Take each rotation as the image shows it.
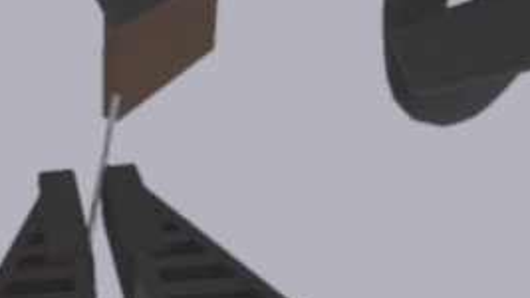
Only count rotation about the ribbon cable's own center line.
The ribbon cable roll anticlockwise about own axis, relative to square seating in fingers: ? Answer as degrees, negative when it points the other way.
-8
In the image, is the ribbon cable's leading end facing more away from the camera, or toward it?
away
